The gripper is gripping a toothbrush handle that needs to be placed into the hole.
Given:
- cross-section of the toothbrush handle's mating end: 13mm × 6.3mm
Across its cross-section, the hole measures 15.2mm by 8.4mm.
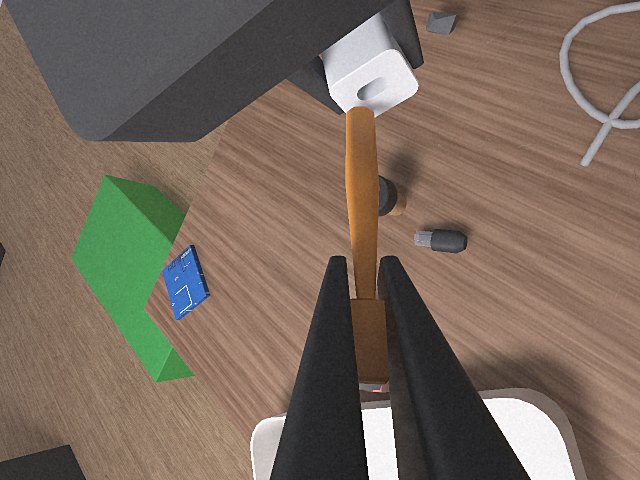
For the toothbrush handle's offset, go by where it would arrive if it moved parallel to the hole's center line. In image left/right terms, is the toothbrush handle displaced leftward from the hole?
Yes
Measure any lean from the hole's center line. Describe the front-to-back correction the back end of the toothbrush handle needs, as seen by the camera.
Leaning away from the camera
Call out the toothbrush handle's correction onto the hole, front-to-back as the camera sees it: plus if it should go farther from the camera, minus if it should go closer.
-7.3 mm
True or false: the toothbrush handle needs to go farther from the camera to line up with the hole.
False
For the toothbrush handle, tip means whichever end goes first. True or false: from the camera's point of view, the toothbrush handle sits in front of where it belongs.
False
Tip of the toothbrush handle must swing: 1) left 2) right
1
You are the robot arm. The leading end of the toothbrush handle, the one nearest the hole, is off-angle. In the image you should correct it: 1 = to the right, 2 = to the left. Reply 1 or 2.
2
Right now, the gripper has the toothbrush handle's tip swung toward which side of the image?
Right
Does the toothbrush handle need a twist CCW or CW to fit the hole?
It needs a 35.5° twist CCW.
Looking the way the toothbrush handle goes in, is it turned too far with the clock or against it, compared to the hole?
With it
